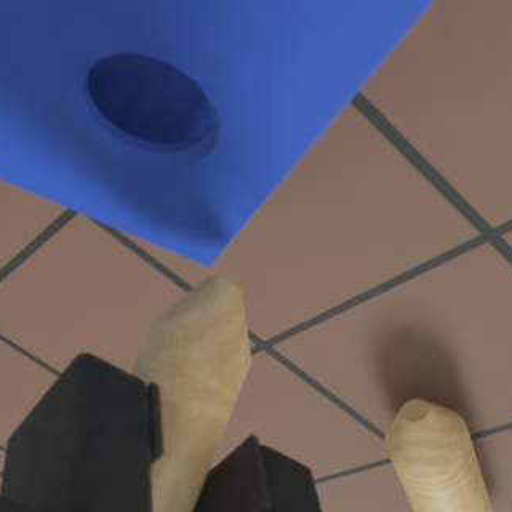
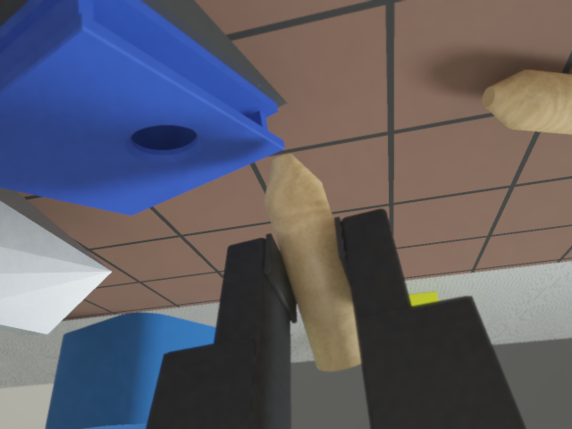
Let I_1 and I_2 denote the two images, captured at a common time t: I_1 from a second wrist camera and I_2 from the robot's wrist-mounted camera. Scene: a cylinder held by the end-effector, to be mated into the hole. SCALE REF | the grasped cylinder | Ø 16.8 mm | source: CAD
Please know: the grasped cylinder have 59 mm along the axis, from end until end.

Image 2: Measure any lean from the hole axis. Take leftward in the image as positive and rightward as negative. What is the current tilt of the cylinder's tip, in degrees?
9°
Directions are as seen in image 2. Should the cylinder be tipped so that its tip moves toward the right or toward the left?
Its tip should move toward the right.
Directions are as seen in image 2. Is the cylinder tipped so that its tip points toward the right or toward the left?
Its tip points toward the left.
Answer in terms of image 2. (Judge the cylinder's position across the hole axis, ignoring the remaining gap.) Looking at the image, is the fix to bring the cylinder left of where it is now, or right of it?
The fix is to bring it left.
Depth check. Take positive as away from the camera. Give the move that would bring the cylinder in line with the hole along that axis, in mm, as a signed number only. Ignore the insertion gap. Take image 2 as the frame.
-5
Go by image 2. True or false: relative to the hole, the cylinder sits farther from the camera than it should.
True
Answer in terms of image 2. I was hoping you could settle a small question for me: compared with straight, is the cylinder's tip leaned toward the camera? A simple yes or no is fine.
Yes
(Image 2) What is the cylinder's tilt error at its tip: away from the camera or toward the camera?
The tip is off by 15° toward the camera.
